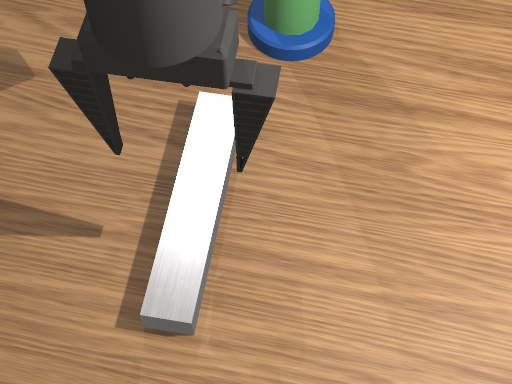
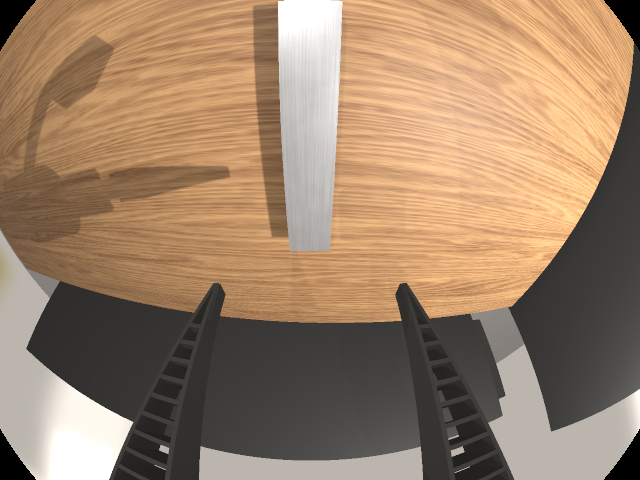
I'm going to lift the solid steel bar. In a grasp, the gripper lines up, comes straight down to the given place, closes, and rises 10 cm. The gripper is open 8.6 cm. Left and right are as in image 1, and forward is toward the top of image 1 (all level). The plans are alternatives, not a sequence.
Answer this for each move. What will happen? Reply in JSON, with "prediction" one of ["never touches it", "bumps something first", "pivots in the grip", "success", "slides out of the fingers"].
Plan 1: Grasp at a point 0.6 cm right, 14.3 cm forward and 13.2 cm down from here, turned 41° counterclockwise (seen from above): {"prediction": "slides out of the fingers"}
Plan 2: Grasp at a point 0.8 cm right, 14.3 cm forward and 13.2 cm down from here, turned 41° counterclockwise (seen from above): {"prediction": "slides out of the fingers"}
